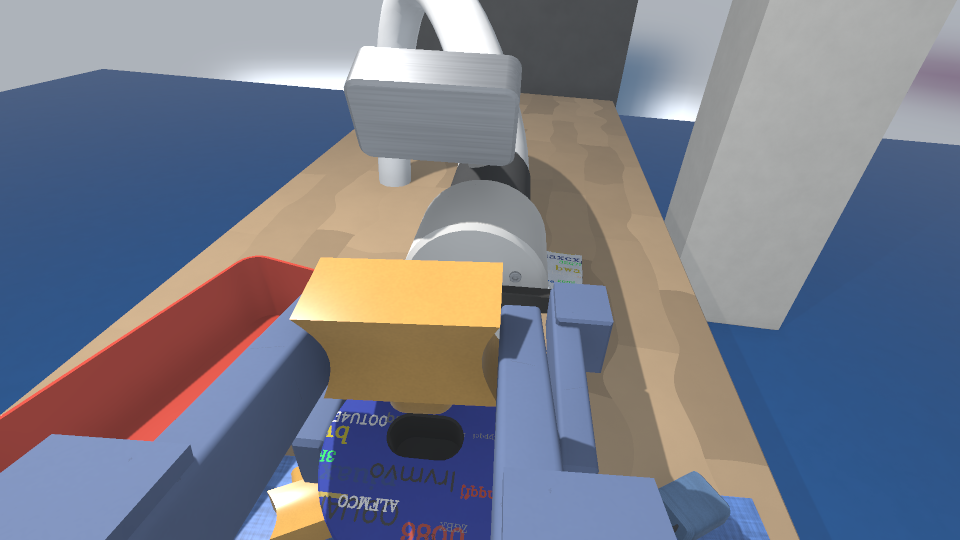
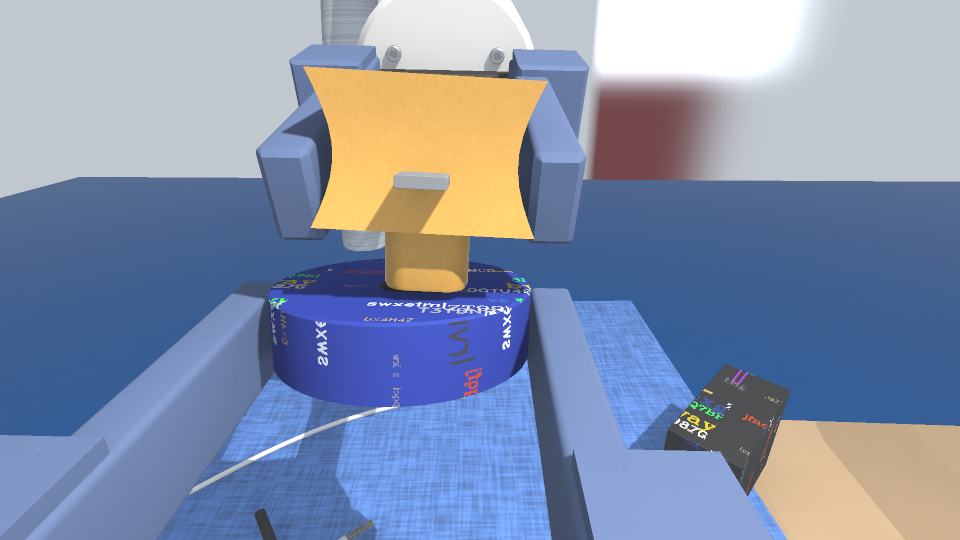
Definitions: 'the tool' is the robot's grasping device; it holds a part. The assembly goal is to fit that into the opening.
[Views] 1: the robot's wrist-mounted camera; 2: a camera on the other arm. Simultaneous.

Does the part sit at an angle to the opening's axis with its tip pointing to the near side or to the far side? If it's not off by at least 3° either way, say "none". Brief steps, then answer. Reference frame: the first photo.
Tip at (422, 398)
30 mm back along its center line: (409, 326)
If it were straight, that would be at (412, 332)
The difference has a component of 6.6 px to the far side
At about 3.4 px/mm, that's 6.6 / 3.4 = 1.9 mm
Its rear end leans asin(1.9 / 30) = 4° that way, so its tip points to the near side
=> Near side
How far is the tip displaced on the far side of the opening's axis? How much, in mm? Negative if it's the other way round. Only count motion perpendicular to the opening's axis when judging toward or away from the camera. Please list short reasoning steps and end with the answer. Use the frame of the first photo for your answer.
The first photo: tip at (422, 398), opening at (425, 435)
The second photo: tip at (426, 284), opening at (422, 285)
Let g be the gap along the axis, d the offset away from the first photo's camera, and s the offset to the right in the first photo
s ≈ 0.8 mm
In the first photo it looks 9.7 mm out along the axis: 0.44 g + 0.9 d - 0.01 s = 9.7
In the second photo it looks 0.2 mm out along the axis: 0.97 g - 0.25 d - 0.05 s = 0.2
Solving: g = 2.7 mm, d = 9.5 mm
=> 9.5
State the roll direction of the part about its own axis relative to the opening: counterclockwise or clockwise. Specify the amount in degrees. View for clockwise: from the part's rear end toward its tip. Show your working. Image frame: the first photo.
Across its tip, its midline runs from (392, 397) to (453, 399)
Matched to the opening, that would run from (392, 396) to (452, 400)
So it's rolled about 2° counterclockwise
=> 2° counterclockwise
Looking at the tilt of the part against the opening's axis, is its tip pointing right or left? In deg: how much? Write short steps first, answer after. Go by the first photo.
Tip at (422, 398)
30 mm back along its center line: (409, 326)
If it were straight, that would be at (412, 332)
The difference has a component of 2.3 px left
At about 4.38 px/mm, that's 2.3 / 4.38 = 0.5 mm
Its rear end leans asin(0.5 / 30) = 1° that way, so its tip points right
=> 1° right
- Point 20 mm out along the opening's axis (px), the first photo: (419, 397)
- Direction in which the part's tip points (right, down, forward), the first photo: [0.02, 0.75, 0.66]
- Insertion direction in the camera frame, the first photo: [-0.01, 0.71, 0.71]
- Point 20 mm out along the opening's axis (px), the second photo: (421, 202)
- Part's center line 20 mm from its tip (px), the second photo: (428, 193)
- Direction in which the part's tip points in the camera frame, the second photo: [-0.05, 0.96, 0.27]
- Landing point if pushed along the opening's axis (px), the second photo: (426, 296)
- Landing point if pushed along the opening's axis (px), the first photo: (423, 403)
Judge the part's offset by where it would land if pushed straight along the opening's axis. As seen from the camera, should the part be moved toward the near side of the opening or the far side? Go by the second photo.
far
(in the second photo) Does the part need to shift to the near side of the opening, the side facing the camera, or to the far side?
far
